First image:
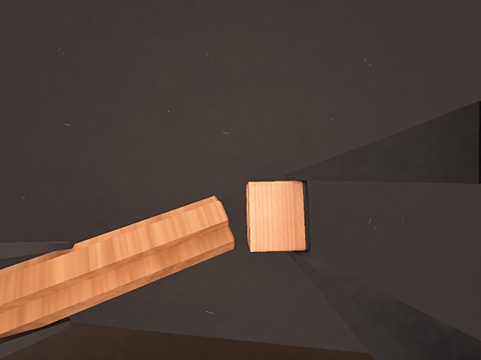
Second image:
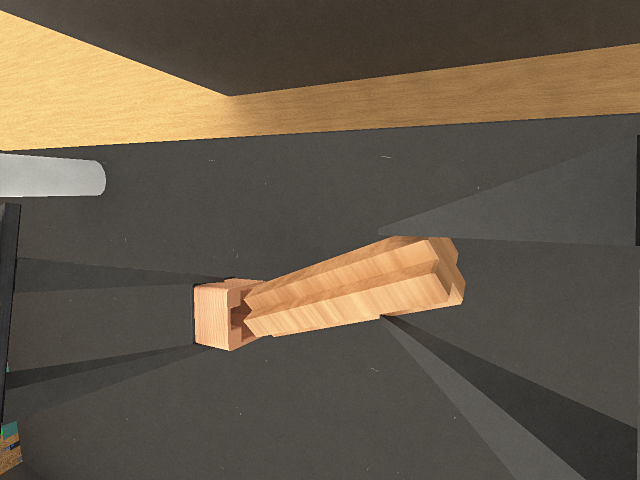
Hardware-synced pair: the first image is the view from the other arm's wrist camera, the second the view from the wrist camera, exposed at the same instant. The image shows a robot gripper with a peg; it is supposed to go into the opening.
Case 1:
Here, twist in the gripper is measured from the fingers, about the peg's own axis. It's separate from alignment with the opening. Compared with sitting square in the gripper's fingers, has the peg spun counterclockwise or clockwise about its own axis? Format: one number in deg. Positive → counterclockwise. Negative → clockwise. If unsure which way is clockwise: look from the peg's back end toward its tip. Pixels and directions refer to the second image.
+31
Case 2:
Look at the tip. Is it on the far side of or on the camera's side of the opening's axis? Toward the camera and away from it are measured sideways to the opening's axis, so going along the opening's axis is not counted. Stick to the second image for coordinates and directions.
camera's side
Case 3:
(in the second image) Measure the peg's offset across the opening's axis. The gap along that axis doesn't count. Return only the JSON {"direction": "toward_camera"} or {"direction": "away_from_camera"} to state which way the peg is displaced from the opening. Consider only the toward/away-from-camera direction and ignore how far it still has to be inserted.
{"direction": "toward_camera"}
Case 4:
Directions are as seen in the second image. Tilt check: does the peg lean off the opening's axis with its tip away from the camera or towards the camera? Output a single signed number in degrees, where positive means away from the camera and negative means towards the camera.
+17
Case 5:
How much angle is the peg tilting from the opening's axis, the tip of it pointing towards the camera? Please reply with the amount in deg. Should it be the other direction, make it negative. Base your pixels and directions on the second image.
-17
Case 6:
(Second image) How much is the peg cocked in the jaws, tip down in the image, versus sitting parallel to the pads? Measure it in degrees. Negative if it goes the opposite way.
+18
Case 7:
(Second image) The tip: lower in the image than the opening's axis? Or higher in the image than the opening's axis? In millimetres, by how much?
3 mm higher
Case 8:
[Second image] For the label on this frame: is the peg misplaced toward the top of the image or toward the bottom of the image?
Top
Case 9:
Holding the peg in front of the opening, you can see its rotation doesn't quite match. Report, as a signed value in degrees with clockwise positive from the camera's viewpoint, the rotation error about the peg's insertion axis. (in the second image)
-29 degrees
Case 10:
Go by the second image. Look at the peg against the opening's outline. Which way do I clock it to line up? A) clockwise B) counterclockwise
A
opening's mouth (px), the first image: (248, 214)
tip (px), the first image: (225, 221)
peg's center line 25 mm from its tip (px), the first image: (188, 235)
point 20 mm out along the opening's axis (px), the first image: (217, 215)
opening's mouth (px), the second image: (249, 313)
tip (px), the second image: (263, 311)
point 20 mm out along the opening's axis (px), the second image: (271, 316)
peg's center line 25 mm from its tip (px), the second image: (287, 305)
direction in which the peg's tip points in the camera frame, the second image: [-0.71, 0.30, 0.63]
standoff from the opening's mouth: 15 mm
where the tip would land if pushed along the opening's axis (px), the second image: (246, 309)
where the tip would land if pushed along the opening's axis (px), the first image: (248, 220)
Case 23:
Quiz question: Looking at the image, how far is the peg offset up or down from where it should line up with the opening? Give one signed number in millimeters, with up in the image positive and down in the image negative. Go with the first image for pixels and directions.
-4 mm
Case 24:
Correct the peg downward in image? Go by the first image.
No
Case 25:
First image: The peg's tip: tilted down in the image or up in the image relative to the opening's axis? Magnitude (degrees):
19 degrees up
